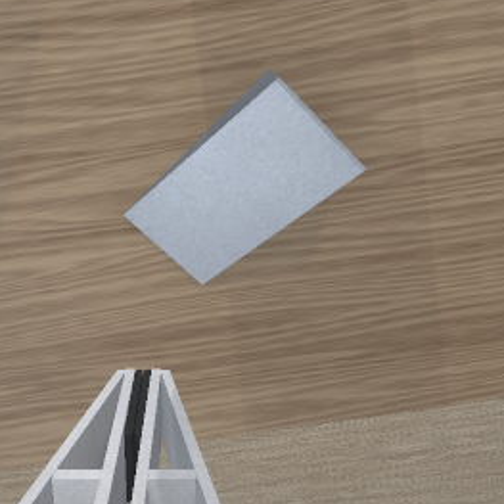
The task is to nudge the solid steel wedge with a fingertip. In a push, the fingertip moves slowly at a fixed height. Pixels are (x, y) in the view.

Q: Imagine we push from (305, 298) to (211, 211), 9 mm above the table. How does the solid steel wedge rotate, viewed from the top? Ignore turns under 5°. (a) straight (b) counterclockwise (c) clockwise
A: c
